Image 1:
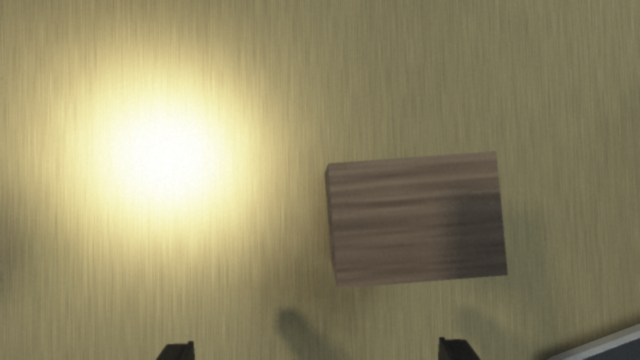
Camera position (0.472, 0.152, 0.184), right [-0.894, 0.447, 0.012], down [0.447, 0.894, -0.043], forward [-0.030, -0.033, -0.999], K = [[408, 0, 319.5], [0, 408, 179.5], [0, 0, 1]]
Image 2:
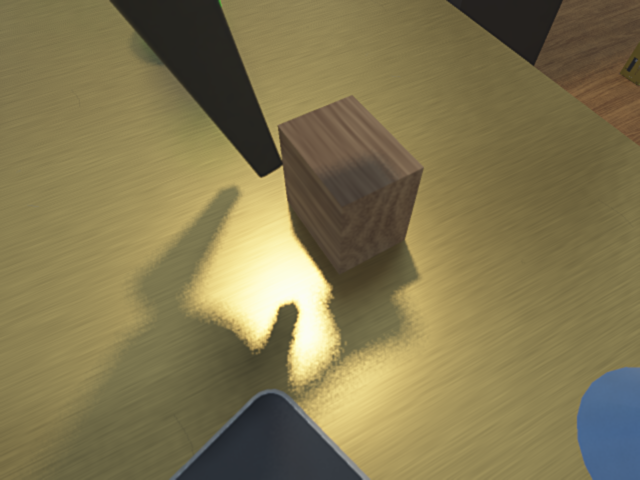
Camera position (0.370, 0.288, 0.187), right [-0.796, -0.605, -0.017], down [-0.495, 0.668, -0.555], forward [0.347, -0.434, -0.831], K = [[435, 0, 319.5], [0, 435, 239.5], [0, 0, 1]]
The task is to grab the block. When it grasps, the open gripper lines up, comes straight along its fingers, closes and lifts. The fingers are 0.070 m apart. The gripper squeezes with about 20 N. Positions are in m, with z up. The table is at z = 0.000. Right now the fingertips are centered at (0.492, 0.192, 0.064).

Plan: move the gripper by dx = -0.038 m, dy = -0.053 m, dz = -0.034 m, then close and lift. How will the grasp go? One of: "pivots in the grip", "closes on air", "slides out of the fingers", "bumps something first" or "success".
bumps something first

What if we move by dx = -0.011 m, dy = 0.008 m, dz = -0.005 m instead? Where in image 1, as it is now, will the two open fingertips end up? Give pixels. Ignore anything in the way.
(246, 357) and (477, 353)

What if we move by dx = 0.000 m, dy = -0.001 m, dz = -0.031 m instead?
(218, 320) and (410, 318)

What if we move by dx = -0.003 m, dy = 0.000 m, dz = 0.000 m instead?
(204, 351) and (446, 347)
